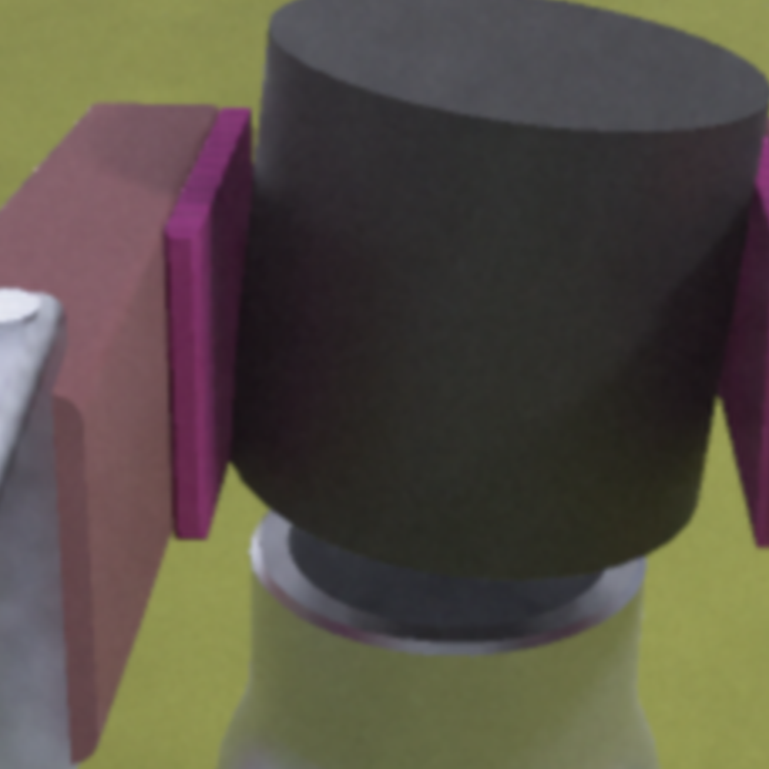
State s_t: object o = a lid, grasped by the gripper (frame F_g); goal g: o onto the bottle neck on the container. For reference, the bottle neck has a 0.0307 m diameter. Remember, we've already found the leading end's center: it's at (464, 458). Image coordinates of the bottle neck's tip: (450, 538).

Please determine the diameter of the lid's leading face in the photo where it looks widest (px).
474 px
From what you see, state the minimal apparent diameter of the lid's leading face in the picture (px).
217 px
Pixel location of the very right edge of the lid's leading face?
(697, 485)
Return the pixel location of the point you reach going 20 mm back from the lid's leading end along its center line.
(500, 207)
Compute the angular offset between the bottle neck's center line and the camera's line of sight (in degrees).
61°
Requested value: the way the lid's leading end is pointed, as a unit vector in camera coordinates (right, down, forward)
[-0.14, 0.95, 0.29]
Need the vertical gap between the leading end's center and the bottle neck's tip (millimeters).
9 mm
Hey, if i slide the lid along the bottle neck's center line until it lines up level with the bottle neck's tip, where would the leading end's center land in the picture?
(459, 562)
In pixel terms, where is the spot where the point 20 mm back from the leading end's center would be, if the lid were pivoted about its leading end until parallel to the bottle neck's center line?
(476, 205)
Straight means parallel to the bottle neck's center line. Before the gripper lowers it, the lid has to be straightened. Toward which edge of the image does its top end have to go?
Left
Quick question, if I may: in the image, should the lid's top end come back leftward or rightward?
It should come back 5° leftward.
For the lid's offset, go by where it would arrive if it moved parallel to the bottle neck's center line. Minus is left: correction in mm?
-1 mm
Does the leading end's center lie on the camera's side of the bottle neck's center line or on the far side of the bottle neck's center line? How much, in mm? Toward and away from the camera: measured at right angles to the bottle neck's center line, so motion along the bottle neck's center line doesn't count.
Camera's side, 4 mm
